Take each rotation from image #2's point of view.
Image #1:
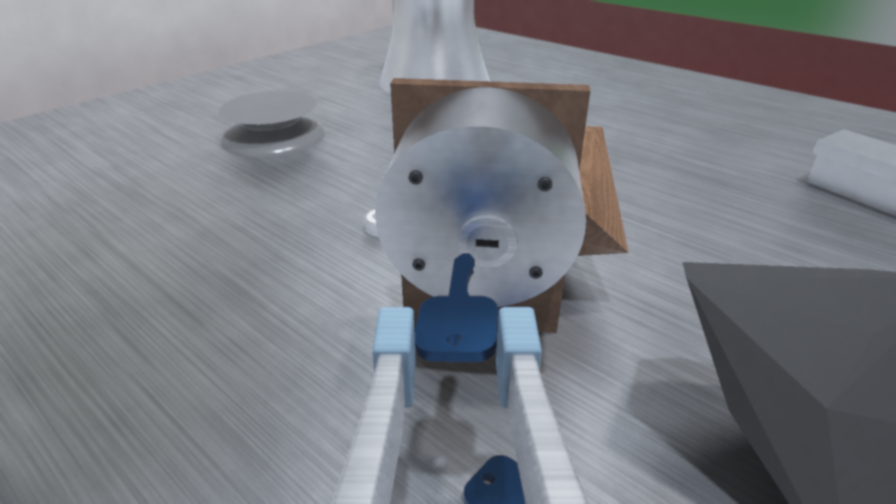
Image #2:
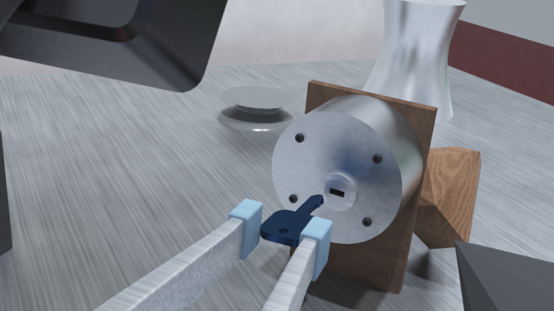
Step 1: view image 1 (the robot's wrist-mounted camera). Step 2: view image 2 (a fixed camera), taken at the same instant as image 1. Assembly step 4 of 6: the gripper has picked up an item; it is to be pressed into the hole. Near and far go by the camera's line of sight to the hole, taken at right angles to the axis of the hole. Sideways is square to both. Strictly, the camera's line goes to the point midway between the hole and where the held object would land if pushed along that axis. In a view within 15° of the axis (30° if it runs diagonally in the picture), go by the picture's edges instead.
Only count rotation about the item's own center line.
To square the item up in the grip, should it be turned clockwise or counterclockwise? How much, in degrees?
clockwise, 5°
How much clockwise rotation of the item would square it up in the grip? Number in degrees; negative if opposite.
5
